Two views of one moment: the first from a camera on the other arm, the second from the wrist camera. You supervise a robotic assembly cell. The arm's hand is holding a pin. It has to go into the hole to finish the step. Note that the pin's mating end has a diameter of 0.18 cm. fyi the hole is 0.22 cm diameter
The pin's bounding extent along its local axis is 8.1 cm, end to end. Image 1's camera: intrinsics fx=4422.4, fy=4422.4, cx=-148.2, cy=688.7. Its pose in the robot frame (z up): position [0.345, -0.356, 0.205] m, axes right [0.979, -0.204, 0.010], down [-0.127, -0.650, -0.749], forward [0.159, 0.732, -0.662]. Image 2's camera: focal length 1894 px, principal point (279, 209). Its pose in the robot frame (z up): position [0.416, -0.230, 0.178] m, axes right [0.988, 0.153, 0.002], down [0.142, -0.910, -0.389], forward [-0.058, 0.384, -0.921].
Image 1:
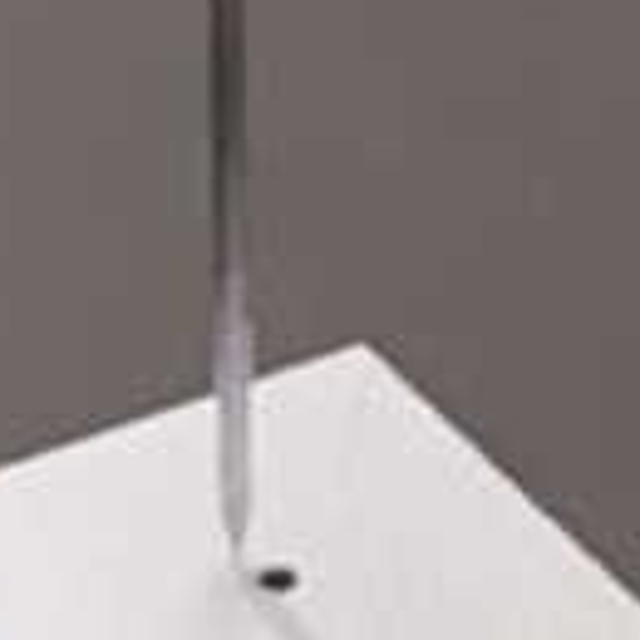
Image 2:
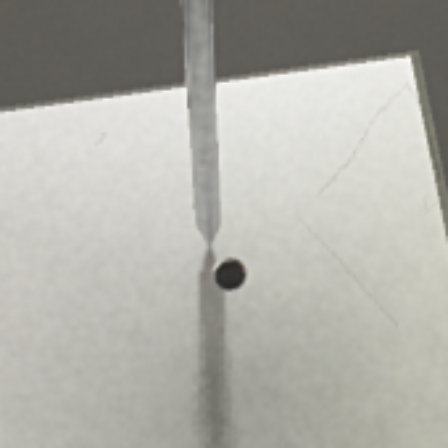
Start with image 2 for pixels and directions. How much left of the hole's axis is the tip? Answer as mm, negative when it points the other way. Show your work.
Tip at (209, 244), hole at (229, 274)
Gap along the axis ≈ 0.2 mm
Pushed straight in, it lands at (209, 245)
Its miss has a component of 17.4 px left
Scale that way ≈ 14.12 px/mm
Offset = 17.4 / 14.12 = 1.2 mm
Answer: 1.2
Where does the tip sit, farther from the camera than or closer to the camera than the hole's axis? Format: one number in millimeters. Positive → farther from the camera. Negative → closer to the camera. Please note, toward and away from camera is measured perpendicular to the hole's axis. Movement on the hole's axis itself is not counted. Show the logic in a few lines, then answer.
Image 2: tip at (209, 244), hole at (229, 274)
Image 1: tip at (236, 556), hole at (277, 578)
Let g be the gap along the axis, d the offset away from image 2's camera, and s the offset to the right in image 2
s ≈ -1.2 mm
In image 2 it looks 2.2 mm out along the axis: 0.36 g + 0.93 d + 0.01 s = 2.2
In image 1 it looks 0.9 mm out along the axis: 0.77 g + 0.54 d + 0.35 s = 0.9
Solving: g = 0.1 mm, d = 2.4 mm
Answer: 2.4
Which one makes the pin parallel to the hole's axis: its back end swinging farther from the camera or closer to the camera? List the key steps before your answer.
If it were straight, the pin would be seen about 22° from end-on
It's seen about 33° from end-on
Its back end leans 33 - 22 = 11° farther from the camera, so its tip points closer to the camera
Answer: Closer
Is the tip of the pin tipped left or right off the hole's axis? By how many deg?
Left, 1°
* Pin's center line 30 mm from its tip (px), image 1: (226, 37)
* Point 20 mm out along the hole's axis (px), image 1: (306, 275)
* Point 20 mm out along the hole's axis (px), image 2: (222, 156)
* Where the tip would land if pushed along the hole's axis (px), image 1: (236, 559)
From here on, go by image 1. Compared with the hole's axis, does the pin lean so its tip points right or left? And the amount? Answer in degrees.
Right, 5°
